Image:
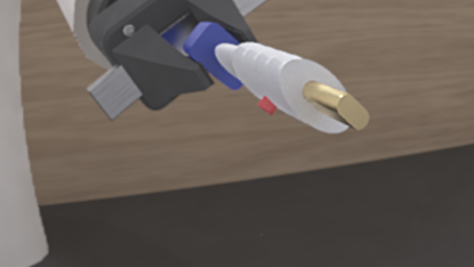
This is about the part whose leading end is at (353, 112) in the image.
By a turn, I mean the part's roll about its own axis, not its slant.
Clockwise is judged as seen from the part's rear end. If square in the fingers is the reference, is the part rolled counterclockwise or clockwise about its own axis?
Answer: clockwise
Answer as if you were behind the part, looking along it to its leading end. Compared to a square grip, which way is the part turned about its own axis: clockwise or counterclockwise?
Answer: clockwise
